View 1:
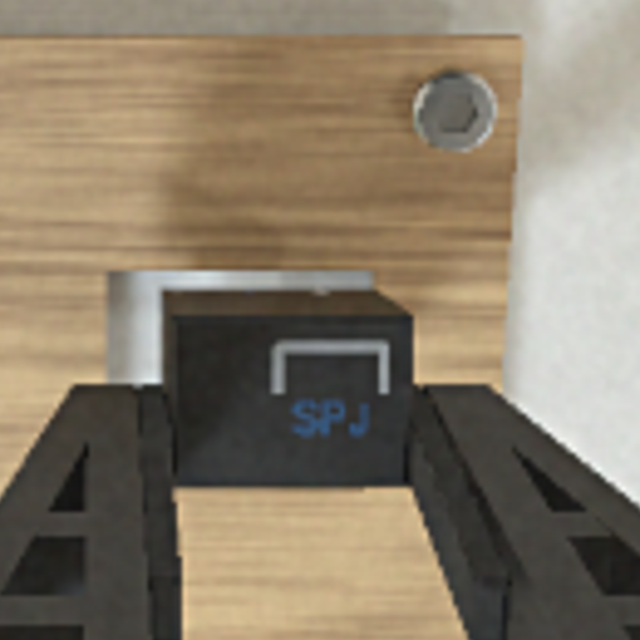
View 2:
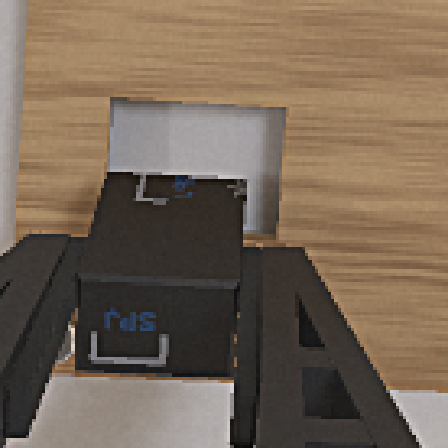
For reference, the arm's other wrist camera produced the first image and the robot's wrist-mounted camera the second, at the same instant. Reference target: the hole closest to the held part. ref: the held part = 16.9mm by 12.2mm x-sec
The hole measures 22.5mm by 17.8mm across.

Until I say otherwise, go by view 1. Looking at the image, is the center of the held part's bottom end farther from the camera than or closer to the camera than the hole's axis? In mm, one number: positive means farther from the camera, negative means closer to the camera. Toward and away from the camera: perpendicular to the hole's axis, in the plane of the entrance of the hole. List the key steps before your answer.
View 1: leading end at [265, 362], hole at [238, 373]
View 2: leading end at [175, 217], hole at [194, 170]
Let g be the gap along the axis, d the offset away from view 1's camera, and s the offset to the right in view 1
s ≈ 2.4 mm
In view 1 it looks -0.4 mm out along the axis: 0.34 g + 0.94 d - 0.02 s = -0.4
In view 2 it looks 5.9 mm out along the axis: 0.32 g - 0.89 d + 0.32 s = 5.9
Solving: g = 7.5 mm, d = -3.1 mm
Final answer: -3.1
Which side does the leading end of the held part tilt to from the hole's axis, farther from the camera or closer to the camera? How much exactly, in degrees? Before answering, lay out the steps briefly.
Leading end at [265, 362]
20 mm back along its center line: [289, 400]
If it were straight, that would be at [287, 455]
The difference has a component of 51.8 px closer to the camera
At about 13.23 px/mm, that's 51.8 / 13.23 = 3.9 mm
Its rear end leans asin(3.9 / 20) = 11° that way, so its leading end points farther from the camera
Final answer: farther, 11 deg
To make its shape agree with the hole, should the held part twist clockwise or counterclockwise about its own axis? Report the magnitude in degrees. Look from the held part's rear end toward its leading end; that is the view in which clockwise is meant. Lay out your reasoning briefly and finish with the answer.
Across its leading end, its midline runs from [166, 362] to [364, 362]
Matched to the hole, that would run from [166, 362] to [364, 362]
So it's rolled about 0°
Final answer: 0 deg
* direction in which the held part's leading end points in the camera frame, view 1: [0.00, -0.12, 0.99]
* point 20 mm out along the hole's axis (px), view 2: [182, 228]
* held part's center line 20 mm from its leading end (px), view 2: [157, 321]
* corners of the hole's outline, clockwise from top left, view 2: [110, 97], [287, 107], [276, 242], [101, 232]
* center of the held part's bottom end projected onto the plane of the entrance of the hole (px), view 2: [179, 196]
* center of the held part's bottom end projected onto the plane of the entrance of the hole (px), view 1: [258, 333]
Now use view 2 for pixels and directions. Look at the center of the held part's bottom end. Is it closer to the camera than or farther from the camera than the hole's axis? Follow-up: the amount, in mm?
farther, 3.7 mm
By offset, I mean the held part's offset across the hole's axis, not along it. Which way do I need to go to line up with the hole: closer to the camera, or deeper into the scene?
Closer to the camera.
